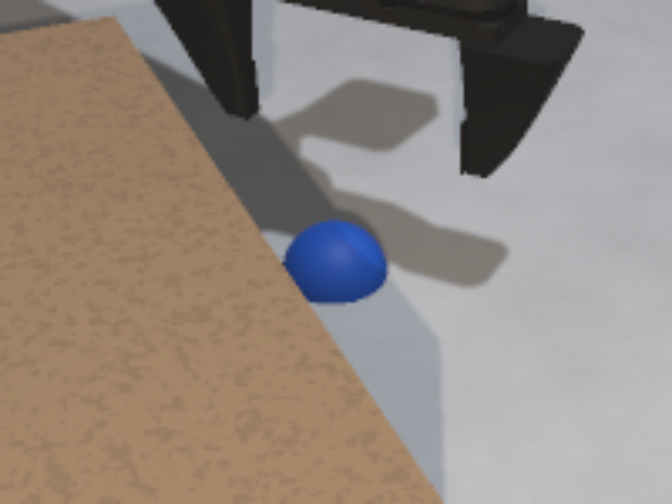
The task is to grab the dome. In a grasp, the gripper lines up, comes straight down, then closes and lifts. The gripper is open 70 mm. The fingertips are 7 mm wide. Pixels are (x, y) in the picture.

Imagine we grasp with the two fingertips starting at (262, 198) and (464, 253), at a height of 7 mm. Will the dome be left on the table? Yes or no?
Yes
